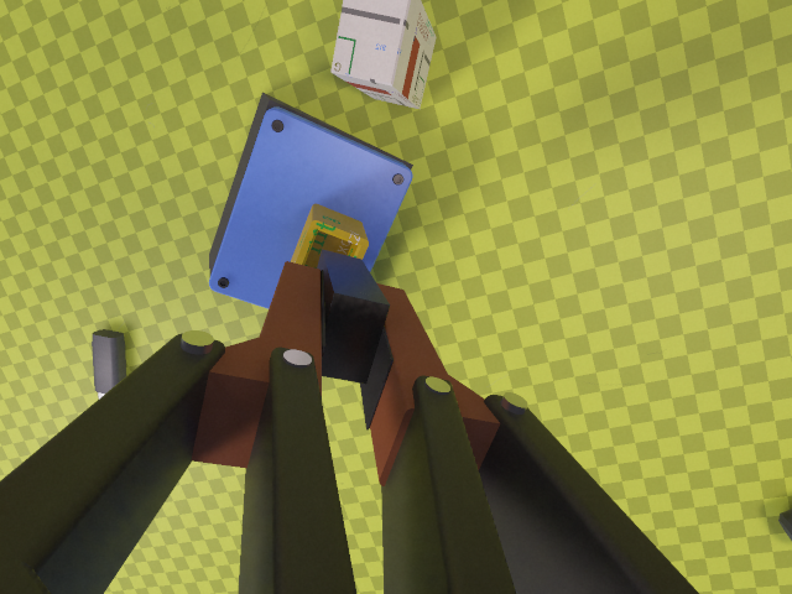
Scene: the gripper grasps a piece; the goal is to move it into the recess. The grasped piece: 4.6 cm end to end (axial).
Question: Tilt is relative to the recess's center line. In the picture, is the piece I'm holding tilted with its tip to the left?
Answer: Yes
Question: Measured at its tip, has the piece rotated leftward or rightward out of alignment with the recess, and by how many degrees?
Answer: Leftward, 3°
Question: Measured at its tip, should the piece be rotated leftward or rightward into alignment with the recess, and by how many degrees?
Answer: Rightward, 3°
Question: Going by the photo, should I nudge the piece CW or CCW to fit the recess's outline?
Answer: Nudge it 7° CW.
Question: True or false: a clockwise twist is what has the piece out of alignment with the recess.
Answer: False
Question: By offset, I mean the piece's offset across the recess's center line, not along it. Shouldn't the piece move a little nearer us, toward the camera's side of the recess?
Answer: No
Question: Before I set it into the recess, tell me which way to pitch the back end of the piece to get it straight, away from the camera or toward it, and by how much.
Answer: Away from the camera by 6°
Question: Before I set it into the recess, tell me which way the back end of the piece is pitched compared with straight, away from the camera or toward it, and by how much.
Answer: Toward the camera by 6°
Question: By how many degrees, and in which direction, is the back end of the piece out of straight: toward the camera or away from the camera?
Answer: 6°, toward the camera
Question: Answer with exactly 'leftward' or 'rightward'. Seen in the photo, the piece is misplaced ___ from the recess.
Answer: rightward
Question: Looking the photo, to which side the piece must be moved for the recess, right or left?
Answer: Left
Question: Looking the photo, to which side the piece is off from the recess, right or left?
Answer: Right
